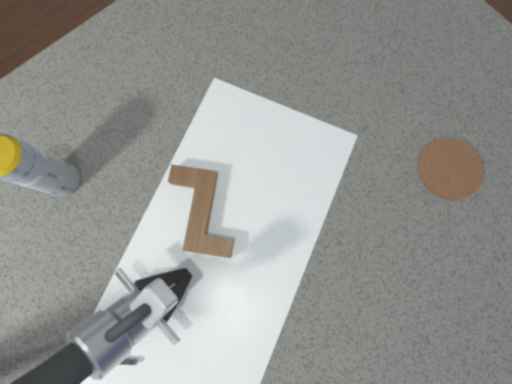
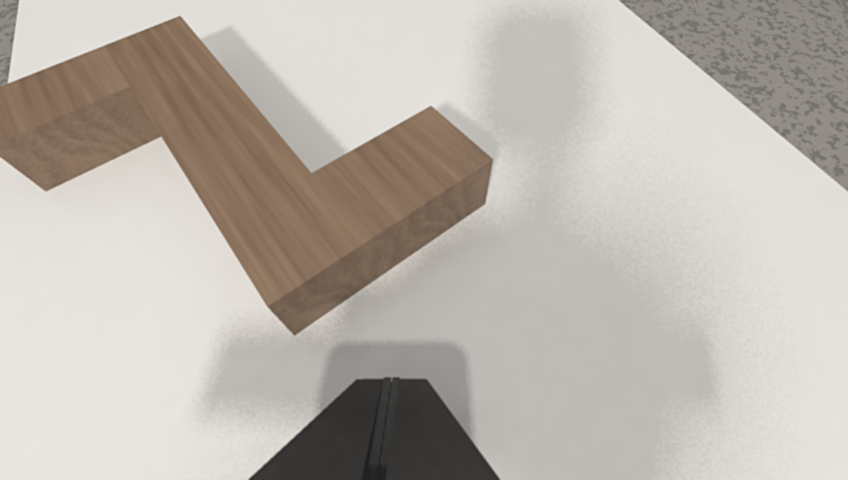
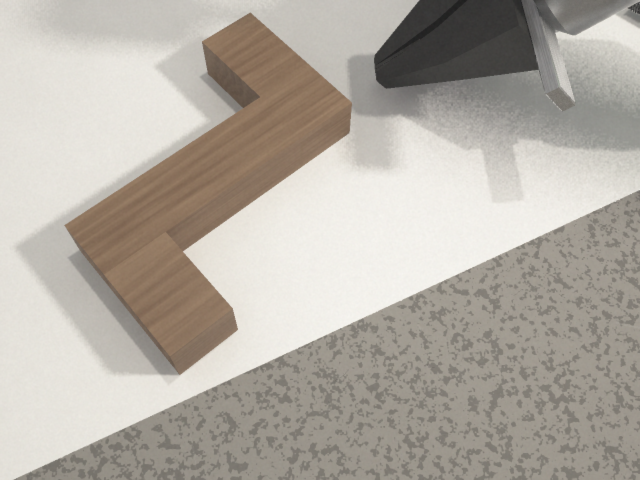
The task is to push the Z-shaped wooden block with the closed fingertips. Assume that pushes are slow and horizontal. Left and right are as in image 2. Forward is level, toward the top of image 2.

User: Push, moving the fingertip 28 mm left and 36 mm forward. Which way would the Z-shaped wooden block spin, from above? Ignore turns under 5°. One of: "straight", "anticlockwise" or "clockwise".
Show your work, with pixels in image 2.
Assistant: The push goes from [392, 387] to [299, 254].
In image 2, it goes mostly up.
The center of mass is at [228, 150]. Projected to the push's height, it's at [232, 157].
The push's line passes through the center of mass.
Pushing up, through the center of mass, slides it with almost no turn.
Answer: straight

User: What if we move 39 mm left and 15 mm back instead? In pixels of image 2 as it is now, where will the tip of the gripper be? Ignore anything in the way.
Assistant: [214, 459]
